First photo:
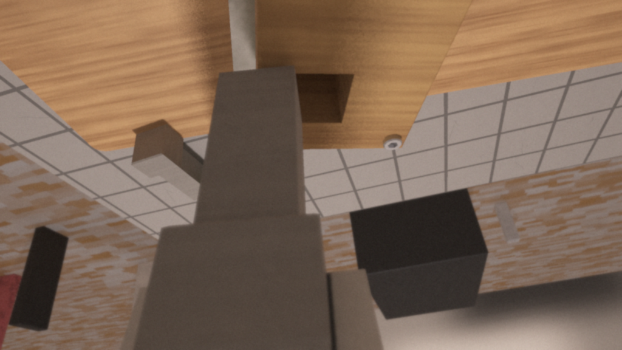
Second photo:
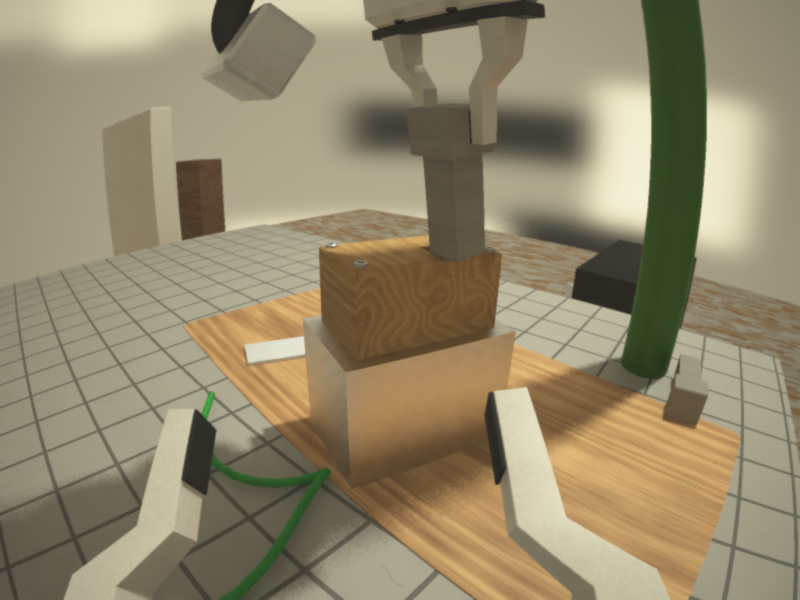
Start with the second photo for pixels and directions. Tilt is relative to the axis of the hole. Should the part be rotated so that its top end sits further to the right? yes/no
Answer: yes
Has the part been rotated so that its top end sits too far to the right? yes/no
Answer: no
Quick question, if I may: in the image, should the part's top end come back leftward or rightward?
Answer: It should come back 5° rightward.
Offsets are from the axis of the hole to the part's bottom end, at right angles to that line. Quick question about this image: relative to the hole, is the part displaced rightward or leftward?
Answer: It's displaced rightward.
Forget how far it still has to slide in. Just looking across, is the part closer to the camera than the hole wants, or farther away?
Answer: closer
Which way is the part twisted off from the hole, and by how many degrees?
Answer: Counterclockwise, 10°
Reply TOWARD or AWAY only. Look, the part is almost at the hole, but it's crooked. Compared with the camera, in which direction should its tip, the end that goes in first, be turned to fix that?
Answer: TOWARD
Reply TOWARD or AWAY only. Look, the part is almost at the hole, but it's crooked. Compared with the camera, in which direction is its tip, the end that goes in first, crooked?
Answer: AWAY
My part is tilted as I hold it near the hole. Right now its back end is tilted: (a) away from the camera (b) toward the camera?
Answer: b
